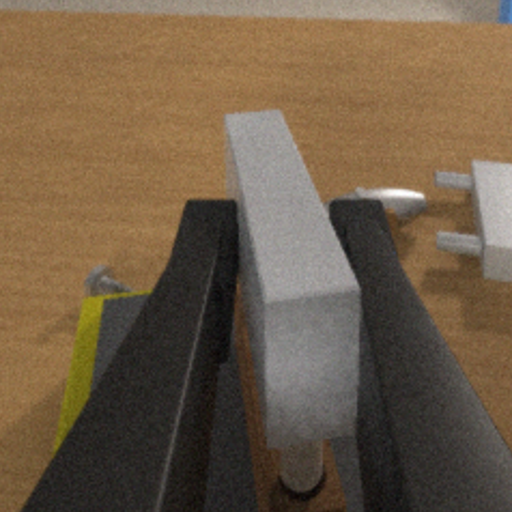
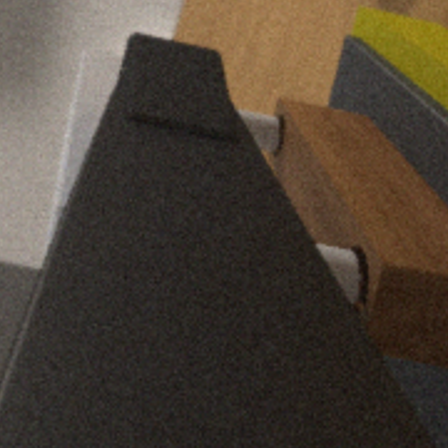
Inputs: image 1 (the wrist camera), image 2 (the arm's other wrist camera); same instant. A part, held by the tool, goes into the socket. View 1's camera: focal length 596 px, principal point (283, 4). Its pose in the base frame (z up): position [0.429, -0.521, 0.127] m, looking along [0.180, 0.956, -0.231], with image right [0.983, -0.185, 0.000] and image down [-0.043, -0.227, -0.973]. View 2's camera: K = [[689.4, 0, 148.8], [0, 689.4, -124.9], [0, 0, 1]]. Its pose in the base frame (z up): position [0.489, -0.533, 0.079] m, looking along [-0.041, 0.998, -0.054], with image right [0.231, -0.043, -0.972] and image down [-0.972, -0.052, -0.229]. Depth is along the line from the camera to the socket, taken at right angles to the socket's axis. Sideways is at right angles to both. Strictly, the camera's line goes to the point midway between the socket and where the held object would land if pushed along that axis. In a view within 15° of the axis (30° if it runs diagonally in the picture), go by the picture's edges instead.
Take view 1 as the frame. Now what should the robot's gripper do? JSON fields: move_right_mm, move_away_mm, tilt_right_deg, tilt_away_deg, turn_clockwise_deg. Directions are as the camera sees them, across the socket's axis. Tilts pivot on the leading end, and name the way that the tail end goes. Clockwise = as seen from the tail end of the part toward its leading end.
{"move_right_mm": 0.2, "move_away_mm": -0.1, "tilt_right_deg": 1, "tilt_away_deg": 0, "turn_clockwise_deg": 0}
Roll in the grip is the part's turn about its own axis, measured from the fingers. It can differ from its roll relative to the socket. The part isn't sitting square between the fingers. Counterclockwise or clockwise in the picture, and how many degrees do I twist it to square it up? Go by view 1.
Clockwise, 11°
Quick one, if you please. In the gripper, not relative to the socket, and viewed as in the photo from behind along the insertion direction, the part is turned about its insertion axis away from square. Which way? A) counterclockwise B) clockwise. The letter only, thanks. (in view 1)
A
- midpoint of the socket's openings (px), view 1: (278, 365)
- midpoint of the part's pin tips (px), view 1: (277, 363)
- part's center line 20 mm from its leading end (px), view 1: (275, 267)
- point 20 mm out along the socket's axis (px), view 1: (277, 268)
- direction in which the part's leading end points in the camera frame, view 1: [0.01, 0.97, 0.23]
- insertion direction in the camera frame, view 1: [0.00, 0.97, 0.23]
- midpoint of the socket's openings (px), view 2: (309, 192)
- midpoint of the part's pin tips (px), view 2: (307, 193)
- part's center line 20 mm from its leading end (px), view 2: (177, 166)
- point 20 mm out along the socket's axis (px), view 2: (179, 165)
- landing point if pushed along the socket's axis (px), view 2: (308, 193)
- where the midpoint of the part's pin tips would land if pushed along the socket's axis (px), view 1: (277, 364)
